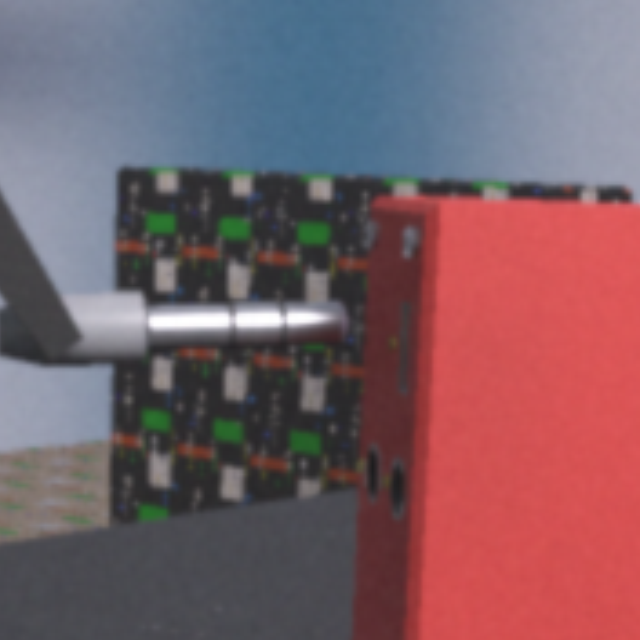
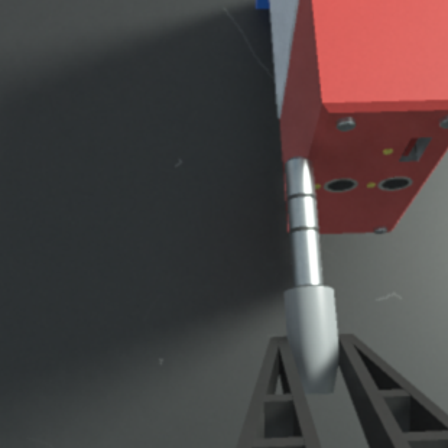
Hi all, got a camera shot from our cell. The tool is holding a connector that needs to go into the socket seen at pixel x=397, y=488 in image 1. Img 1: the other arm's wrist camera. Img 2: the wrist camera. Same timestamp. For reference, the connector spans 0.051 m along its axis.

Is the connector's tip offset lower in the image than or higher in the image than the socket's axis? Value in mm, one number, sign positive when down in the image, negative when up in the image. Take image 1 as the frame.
-23.2

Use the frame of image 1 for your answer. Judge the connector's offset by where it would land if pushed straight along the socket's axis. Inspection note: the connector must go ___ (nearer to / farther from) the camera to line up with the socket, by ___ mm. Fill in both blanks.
Nearer to, 24.4 mm
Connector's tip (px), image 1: [343, 323]
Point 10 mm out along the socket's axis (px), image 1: [326, 488]
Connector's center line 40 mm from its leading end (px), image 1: [71, 330]
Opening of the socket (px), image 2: [395, 183]
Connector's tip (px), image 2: [298, 160]
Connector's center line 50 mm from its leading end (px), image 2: [316, 389]
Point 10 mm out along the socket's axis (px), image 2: [400, 220]
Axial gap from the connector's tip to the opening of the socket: 2.2 mm
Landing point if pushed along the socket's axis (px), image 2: [297, 151]
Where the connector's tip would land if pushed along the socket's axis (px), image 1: [357, 323]
